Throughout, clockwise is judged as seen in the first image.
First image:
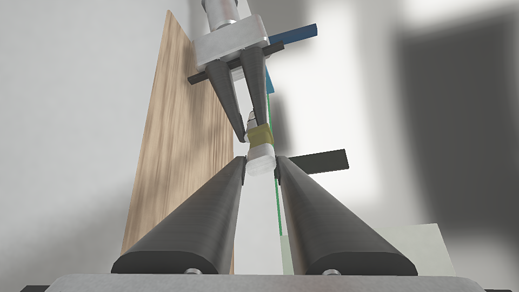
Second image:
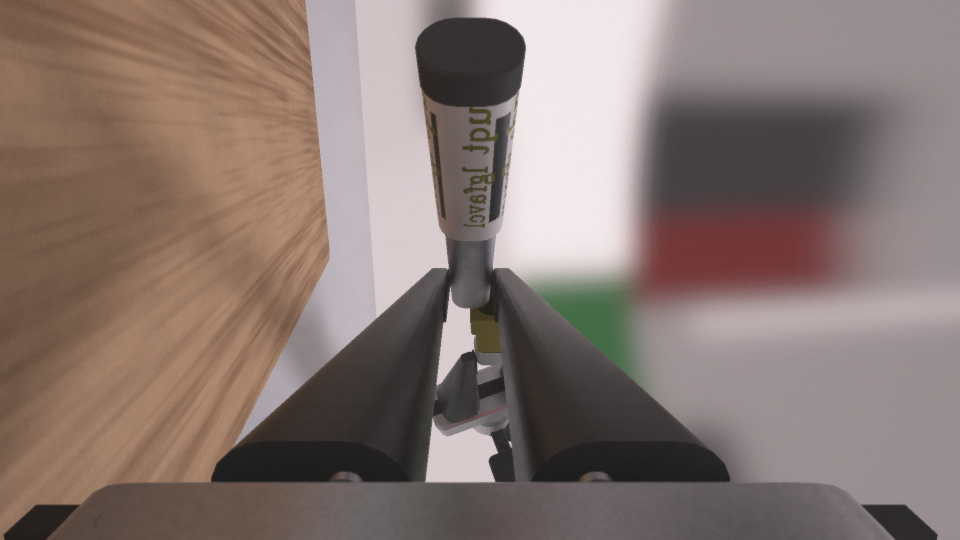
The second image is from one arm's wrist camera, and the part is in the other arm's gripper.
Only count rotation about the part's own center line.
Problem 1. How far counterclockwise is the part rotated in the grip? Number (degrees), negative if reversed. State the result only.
20
